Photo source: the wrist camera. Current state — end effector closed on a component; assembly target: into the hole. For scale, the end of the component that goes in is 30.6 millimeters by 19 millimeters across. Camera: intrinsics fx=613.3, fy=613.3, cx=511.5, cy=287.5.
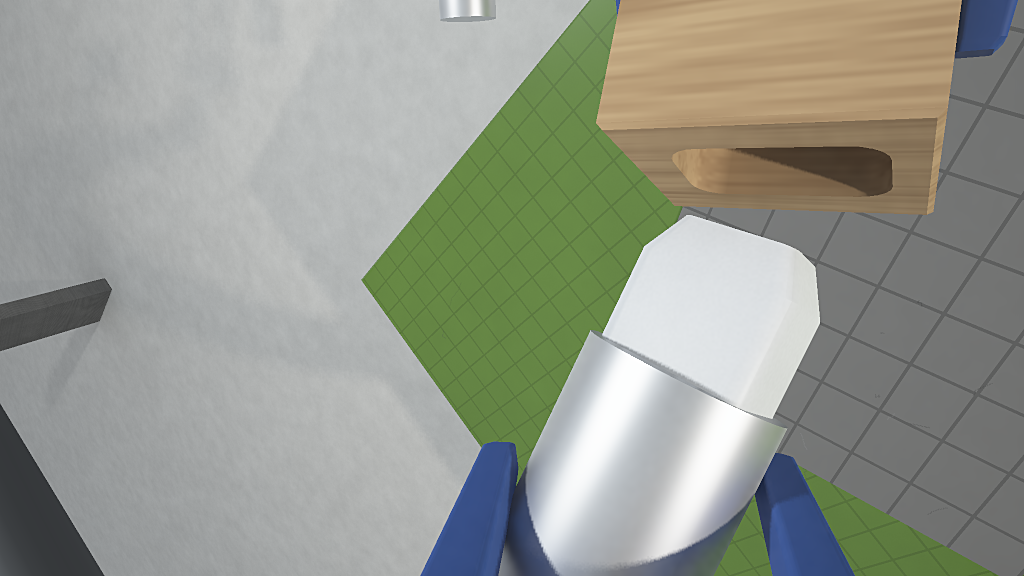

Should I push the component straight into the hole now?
Not yet. Tilt the component's rear end 16 degrees to the right and 4 degrees nearer to the camera, pivoting on its leading end. Turn it 9 degrees clockwise, as seen from its rear end. Shift the component 3.0 mm to the right and 3.1 mm nearer to the camera. Then guide it straight in.
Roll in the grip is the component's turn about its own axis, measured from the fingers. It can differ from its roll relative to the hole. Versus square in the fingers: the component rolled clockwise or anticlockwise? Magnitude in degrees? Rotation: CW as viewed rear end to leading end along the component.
32 degrees anticlockwise
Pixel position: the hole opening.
(778, 173)
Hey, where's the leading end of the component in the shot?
(749, 240)
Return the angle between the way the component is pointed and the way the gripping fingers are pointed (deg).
62
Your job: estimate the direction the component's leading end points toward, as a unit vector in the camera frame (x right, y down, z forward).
[0.42, -0.90, -0.05]
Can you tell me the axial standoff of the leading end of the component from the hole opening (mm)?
12.1
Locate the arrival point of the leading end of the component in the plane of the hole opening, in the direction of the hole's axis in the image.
(759, 178)
